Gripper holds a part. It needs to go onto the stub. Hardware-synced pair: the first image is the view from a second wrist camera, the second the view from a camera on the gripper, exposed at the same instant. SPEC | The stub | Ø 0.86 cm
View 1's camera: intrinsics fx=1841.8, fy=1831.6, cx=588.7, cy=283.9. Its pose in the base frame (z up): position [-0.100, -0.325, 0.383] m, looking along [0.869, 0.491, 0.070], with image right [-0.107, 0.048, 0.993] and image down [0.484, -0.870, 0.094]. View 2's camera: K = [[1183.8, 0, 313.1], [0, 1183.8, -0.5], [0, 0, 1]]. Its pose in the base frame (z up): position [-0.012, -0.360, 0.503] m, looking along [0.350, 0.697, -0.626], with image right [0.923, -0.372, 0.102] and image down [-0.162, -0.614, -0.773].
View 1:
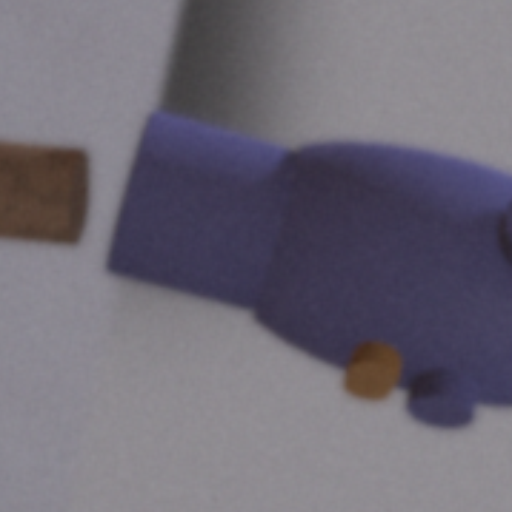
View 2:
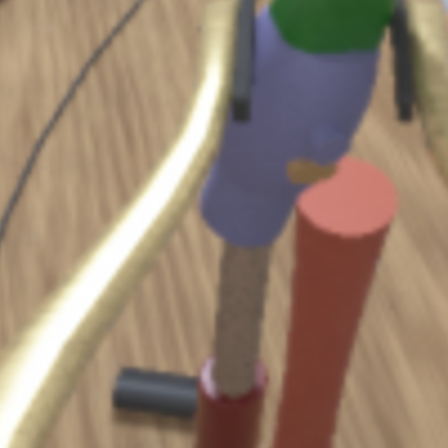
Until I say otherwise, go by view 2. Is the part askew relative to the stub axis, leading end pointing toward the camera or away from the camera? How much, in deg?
0°
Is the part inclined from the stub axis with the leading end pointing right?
no
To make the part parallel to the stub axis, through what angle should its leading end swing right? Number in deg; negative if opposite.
12
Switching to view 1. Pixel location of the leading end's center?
(128, 190)
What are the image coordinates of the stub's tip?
(79, 197)
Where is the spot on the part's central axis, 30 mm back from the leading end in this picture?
(460, 282)
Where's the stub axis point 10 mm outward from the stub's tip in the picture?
(195, 208)
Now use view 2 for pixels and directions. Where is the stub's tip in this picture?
(248, 228)
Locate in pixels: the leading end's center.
(242, 211)
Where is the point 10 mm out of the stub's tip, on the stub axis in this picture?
(253, 187)
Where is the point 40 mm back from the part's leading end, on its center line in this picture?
(320, 37)
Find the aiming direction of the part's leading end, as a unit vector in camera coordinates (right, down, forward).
[-0.31, 0.73, 0.60]
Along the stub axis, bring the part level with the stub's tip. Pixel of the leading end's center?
(240, 228)
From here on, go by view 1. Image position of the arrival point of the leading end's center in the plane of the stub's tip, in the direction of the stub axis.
(78, 186)
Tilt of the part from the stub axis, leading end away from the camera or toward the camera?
toward
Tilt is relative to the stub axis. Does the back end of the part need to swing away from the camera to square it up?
No
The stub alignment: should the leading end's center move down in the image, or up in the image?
down
